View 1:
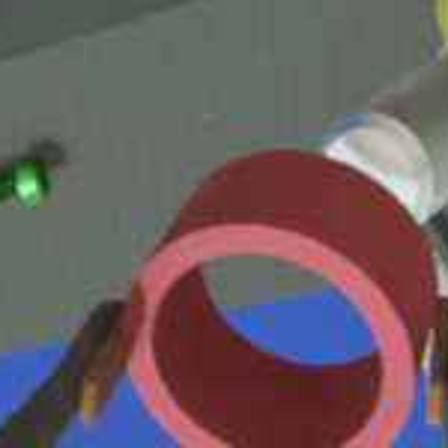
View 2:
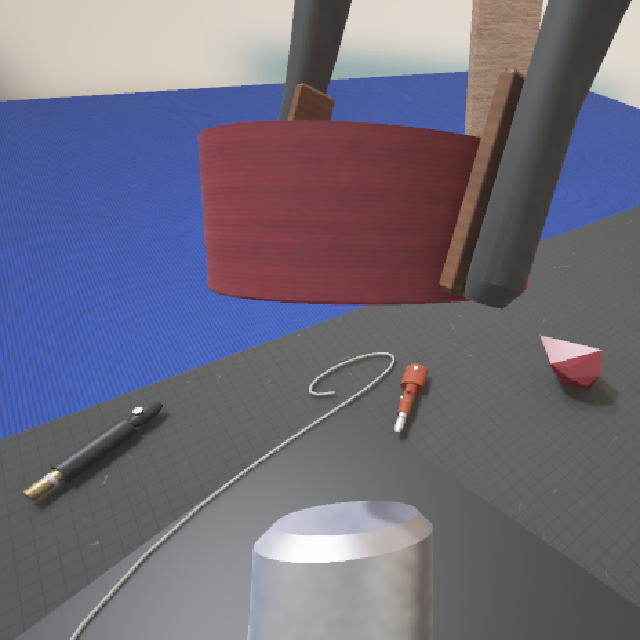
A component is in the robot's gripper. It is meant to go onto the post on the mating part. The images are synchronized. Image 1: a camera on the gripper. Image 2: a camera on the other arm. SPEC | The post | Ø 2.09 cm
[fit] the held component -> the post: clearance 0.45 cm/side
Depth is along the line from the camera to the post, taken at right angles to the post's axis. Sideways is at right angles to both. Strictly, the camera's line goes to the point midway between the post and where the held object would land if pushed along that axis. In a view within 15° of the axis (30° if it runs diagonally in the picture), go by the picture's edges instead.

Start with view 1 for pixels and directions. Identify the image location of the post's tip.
(369, 181)

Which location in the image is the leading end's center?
(304, 270)

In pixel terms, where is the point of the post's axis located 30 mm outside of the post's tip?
(263, 265)

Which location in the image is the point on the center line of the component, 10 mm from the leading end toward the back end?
(280, 324)

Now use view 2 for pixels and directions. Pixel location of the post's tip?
(348, 516)

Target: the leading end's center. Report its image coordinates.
(381, 284)

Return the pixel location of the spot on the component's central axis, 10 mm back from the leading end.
(380, 204)

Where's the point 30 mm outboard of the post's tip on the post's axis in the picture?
(356, 282)

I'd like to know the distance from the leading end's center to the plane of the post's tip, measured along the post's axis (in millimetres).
29

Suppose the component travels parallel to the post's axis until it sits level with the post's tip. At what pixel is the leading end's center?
(375, 523)

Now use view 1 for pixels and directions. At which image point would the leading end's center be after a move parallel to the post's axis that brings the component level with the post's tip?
(401, 188)

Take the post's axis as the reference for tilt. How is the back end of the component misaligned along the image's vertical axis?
Tilted down

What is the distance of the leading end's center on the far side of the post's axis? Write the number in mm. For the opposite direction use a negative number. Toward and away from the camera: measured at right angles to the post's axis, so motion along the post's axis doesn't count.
-4

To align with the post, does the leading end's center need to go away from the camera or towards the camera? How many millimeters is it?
4 mm away

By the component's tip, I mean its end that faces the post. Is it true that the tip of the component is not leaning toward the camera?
Yes

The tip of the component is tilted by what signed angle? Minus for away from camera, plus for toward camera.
-2°

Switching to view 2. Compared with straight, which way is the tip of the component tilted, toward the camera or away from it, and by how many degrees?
Away from the camera, 18°
